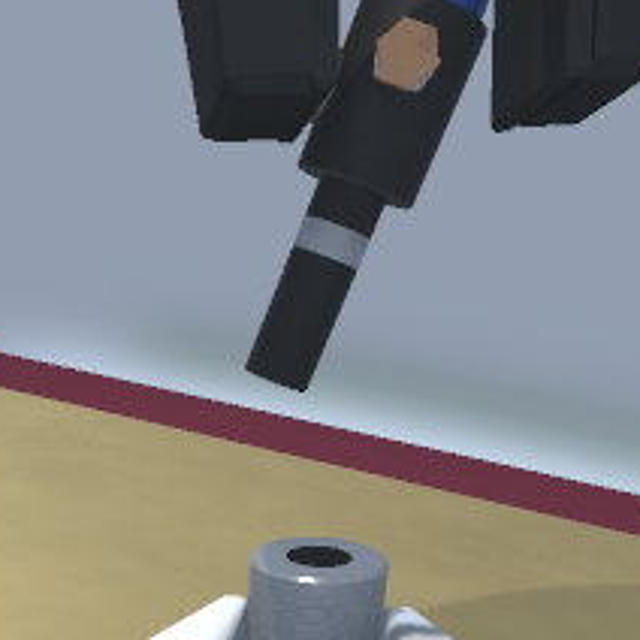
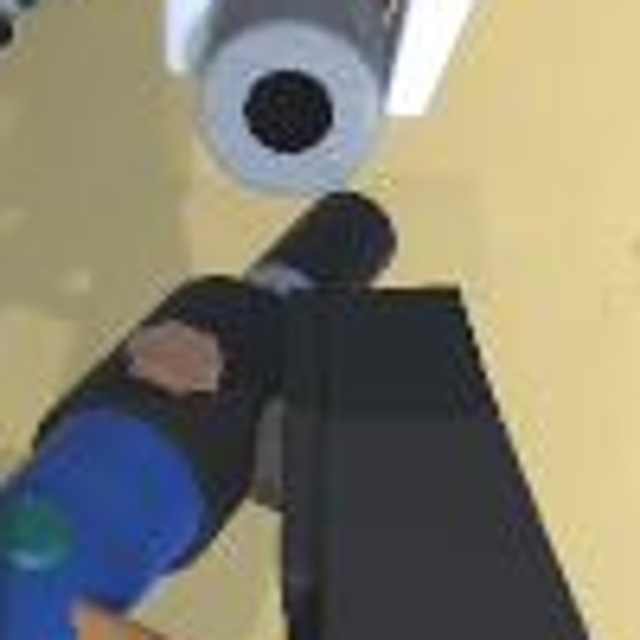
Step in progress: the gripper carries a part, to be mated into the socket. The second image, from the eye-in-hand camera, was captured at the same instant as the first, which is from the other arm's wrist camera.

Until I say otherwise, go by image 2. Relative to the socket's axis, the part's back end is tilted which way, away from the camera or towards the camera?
away
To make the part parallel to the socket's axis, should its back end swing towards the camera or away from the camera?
towards
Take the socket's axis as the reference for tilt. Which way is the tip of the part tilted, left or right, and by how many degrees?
Right, 20 degrees
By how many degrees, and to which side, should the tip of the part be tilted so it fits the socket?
20° to the left
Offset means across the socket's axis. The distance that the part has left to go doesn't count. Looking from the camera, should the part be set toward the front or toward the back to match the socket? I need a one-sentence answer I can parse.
It should be set toward the front.
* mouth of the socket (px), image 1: (319, 556)
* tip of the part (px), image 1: (274, 381)
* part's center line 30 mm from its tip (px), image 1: (421, 21)
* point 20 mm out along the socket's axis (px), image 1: (336, 342)
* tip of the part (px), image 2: (352, 232)
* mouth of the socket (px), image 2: (288, 111)
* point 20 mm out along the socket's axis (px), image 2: (268, 224)
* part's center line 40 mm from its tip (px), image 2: (27, 590)
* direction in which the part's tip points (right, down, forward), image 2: [0.43, -0.37, 0.82]
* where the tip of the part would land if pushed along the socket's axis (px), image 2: (360, 139)
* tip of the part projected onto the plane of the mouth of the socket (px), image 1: (264, 550)
